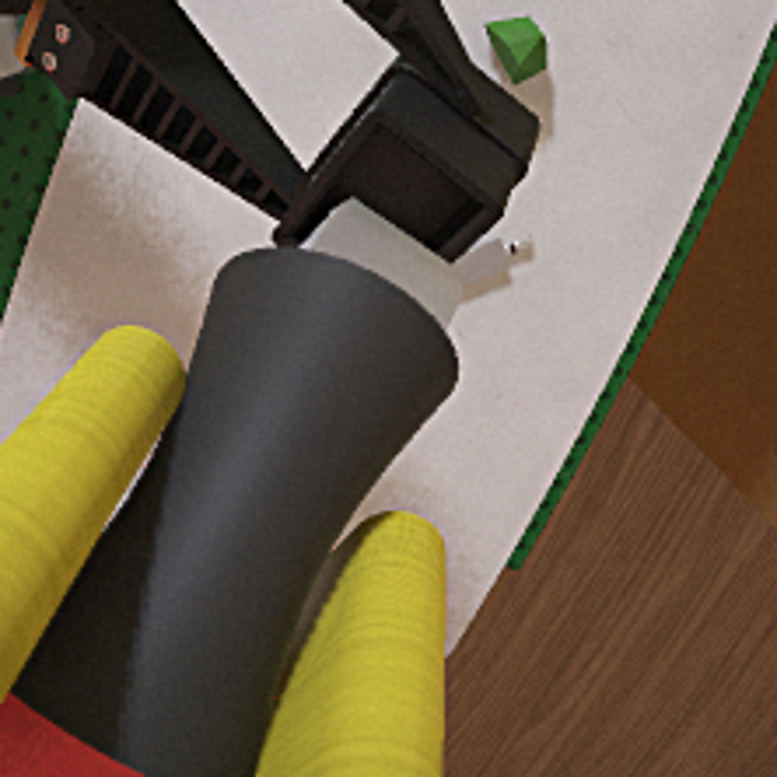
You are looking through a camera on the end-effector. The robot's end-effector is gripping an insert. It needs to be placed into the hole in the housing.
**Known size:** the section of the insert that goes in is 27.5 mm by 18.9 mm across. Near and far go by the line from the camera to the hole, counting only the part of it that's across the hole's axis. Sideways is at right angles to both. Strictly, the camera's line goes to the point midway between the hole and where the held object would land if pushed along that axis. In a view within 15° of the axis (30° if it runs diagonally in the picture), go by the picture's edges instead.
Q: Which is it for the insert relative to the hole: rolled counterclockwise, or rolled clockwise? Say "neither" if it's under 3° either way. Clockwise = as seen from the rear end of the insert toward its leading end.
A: neither

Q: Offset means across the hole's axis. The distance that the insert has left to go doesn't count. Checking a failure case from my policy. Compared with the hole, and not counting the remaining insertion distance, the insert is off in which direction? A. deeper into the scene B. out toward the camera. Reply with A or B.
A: B

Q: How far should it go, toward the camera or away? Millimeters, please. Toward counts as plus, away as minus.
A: -8 mm

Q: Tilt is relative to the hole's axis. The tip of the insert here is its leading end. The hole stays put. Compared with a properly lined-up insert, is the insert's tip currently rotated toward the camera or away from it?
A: The tip is rotated 19° toward the camera.

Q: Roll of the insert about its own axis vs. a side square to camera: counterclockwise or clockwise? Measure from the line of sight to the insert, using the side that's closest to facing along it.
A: clockwise

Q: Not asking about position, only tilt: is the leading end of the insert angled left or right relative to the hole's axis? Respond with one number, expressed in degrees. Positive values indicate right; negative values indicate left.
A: 0
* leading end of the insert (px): (368,266)
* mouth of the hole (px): (380,225)
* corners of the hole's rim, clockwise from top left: (380,129), (482,211), (380,308), (288,239)
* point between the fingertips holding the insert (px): (248,487)
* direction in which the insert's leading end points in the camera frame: [0.42, -0.77, 0.48]
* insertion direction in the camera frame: [0.31, -0.59, 0.74]
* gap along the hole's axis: 19 mm
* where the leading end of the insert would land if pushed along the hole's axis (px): (406,195)
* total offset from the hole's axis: 8 mm
